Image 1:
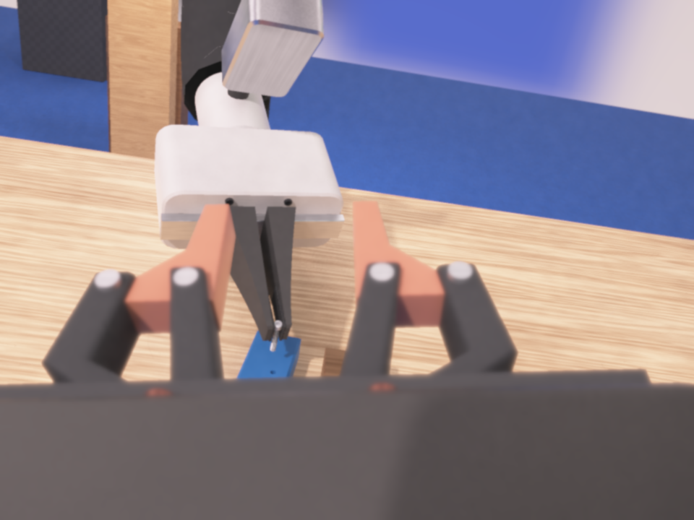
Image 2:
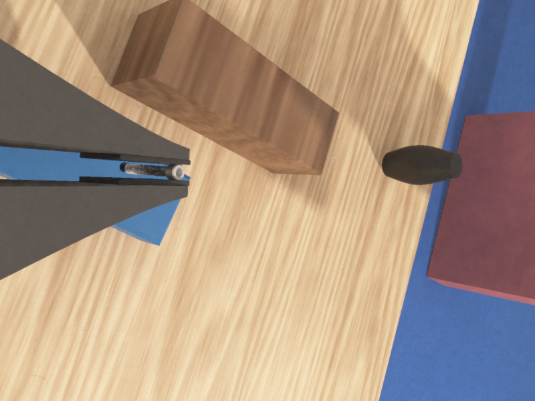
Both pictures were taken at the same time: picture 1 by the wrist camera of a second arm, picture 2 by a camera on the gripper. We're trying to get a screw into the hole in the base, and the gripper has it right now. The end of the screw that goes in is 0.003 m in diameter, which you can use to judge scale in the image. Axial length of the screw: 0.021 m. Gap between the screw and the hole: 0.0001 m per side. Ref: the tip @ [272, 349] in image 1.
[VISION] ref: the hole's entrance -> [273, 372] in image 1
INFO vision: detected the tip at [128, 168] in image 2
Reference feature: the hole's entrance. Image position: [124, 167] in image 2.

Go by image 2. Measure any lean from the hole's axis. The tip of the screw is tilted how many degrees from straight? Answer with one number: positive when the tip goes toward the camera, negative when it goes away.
+13.8°
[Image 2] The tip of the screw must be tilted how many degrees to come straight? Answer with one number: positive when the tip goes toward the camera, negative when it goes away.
-13.8°
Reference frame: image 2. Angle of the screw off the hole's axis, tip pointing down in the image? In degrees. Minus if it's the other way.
-1.2
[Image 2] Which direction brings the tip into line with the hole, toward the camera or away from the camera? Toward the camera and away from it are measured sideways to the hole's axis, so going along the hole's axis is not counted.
Away
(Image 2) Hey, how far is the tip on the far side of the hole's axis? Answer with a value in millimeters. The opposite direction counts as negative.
-4.3
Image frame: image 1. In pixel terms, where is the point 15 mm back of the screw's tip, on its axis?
[276, 331]
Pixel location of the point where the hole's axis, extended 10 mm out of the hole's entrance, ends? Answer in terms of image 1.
[275, 357]
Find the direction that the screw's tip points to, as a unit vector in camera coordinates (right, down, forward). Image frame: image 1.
[-0.21, 0.73, 0.65]
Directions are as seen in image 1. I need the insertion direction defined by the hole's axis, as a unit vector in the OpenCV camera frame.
[-0.15, 0.87, 0.46]
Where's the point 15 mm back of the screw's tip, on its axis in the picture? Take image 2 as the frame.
[163, 171]
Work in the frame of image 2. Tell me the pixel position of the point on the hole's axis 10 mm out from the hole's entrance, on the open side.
[138, 167]
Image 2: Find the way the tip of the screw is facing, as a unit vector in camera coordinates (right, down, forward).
[-0.82, -0.09, 0.56]
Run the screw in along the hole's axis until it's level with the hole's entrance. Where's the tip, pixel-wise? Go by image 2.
[111, 167]
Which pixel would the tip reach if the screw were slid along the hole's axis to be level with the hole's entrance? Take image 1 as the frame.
[270, 367]
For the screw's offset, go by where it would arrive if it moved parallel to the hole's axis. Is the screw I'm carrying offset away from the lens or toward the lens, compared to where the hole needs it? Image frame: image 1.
It's offset away from the lens.
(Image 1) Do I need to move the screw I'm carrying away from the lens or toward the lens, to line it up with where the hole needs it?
I need to move it toward the lens.
